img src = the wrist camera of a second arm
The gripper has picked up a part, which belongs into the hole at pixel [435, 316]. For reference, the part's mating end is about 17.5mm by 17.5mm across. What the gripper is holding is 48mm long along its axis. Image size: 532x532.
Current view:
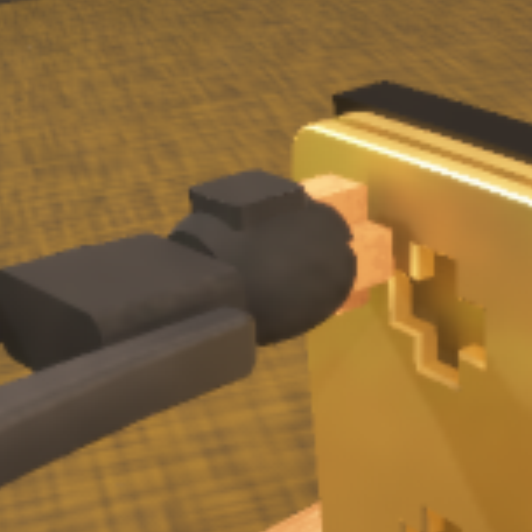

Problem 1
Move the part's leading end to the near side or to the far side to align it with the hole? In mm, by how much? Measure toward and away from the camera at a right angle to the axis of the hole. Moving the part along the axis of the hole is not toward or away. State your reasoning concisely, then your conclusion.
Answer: Tip at (352, 237), hole at (435, 316)
Gap along the axis ≈ 2.8 mm
Pushed straight in, it lands at (368, 232)
Its miss has a component of 32.4 px to the far side
Scale that way ≈ 4.26 px/mm
Offset = 32.4 / 4.26 = 7.6 mm
Answer: Near side, 7.6 mm
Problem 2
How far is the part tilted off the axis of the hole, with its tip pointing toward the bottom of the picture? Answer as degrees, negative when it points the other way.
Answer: 2
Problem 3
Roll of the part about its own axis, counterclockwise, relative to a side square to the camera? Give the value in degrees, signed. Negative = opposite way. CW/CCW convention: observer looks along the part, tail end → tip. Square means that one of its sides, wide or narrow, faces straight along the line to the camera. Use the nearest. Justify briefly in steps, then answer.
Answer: Across its tip, its midline runs from (351, 181) to (354, 293)
Square to the camera, that would run from (334, 180) to (370, 295)
So it's rolled about 25° clockwise
Answer: -25
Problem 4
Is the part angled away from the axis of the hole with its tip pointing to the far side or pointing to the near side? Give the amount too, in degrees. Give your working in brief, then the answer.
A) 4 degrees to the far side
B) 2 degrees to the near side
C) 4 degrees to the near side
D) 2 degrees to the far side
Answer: If it were straight, the part would be seen about 56° from end-on
It's seen about 54° from end-on
Its tail end leans 56 - 54 = 2° to the near side, so its tip points to the far side
Answer: D
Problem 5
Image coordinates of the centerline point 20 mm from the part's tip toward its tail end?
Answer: (233, 274)
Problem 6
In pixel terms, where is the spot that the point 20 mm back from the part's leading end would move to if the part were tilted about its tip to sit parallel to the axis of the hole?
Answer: (231, 280)
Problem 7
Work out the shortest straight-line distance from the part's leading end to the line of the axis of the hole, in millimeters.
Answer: 15.9 mm
